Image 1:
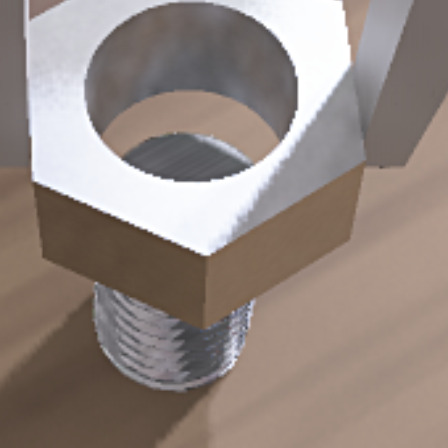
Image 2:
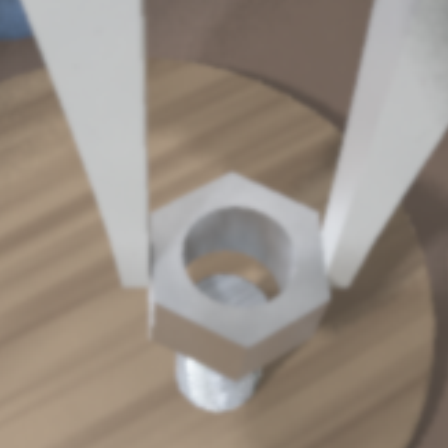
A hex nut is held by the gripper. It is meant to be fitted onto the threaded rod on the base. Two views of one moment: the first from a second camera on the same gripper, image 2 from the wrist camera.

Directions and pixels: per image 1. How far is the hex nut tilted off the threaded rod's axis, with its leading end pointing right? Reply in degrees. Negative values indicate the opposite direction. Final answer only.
3

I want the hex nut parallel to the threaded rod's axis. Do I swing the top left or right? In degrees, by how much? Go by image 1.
3 degrees right
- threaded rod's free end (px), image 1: x=186, y=204
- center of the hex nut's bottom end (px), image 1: x=189, y=174
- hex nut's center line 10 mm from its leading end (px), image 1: x=190, y=112
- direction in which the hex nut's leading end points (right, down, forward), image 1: [0.05, 0.52, 0.85]
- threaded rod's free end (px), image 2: x=225, y=313
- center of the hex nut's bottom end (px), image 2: x=228, y=296
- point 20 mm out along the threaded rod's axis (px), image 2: x=233, y=251
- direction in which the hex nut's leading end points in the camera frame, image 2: [-0.06, 0.48, 0.88]
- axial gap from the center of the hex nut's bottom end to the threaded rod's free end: 6 mm
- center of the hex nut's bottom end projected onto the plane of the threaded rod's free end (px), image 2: x=226, y=313
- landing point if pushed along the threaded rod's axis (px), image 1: x=184, y=204
